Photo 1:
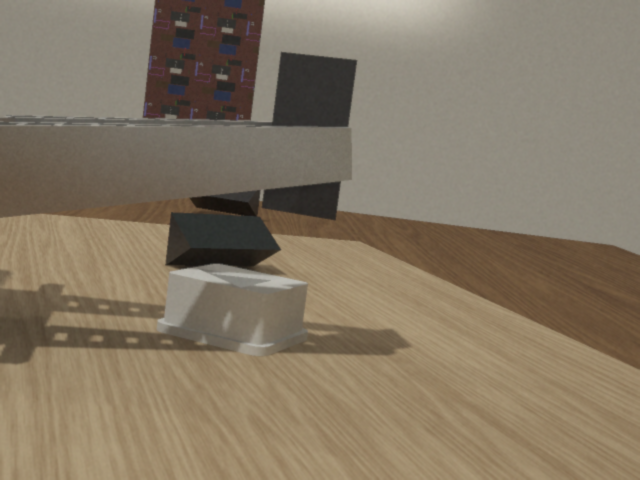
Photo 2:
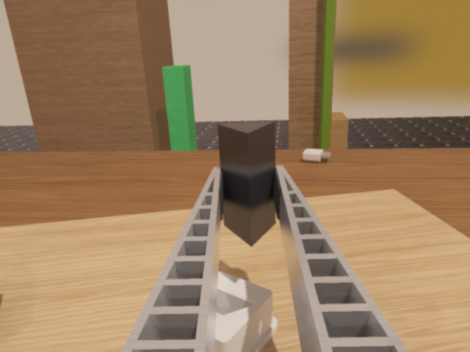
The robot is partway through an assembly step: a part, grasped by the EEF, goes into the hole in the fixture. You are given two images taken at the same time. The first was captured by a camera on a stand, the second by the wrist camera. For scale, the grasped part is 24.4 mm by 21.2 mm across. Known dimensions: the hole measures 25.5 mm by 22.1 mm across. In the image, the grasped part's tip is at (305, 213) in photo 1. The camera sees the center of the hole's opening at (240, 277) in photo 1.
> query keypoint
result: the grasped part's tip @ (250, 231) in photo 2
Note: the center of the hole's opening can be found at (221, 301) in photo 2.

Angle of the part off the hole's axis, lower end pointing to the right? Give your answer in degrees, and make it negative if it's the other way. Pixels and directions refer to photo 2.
0

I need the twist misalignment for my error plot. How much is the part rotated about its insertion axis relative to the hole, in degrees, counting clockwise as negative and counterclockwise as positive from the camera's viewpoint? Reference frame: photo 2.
35°

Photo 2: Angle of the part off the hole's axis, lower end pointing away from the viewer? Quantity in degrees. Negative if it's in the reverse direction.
0

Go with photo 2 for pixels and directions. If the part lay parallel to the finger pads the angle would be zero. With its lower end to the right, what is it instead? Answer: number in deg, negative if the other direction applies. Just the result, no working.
1

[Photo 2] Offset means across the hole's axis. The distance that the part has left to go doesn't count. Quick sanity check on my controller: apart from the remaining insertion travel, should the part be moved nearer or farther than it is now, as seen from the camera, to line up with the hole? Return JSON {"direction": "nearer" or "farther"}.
{"direction": "nearer"}

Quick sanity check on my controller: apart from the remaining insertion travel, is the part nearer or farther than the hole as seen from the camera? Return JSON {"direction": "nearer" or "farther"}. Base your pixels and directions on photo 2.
{"direction": "farther"}
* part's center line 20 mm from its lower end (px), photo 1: (314, 149)
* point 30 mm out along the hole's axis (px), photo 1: (251, 187)
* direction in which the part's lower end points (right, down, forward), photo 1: [-0.13, 0.98, 0.13]
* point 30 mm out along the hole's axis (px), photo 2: (216, 240)
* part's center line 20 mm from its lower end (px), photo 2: (248, 190)
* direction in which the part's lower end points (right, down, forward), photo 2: [0.05, 0.94, 0.34]
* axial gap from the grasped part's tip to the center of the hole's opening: 25.1 mm
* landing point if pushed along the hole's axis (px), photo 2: (252, 278)
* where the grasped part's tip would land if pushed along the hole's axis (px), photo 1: (295, 291)
